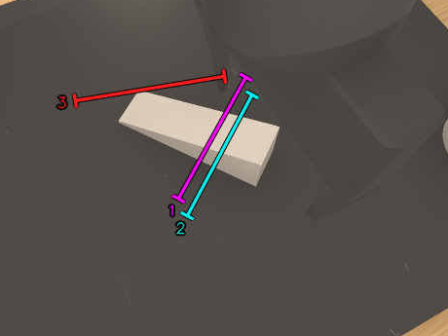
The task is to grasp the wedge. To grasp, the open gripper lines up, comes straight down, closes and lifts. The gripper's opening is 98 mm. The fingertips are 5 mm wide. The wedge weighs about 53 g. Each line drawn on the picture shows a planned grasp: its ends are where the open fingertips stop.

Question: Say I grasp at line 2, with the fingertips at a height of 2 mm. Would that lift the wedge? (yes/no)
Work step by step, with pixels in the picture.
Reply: Open fingertips: [187, 215] and [252, 94]
Way in: clear.
The fingers overlap it by 26 mm from their tips.
Width at the pads: 27 mm
Once gripped, the pads press on it head-on.
Weight: about 53 g
Center of mass: [213, 137], 7 mm horizontally from the middle of where it's gripped
The pads can hold that.
Answer: yes
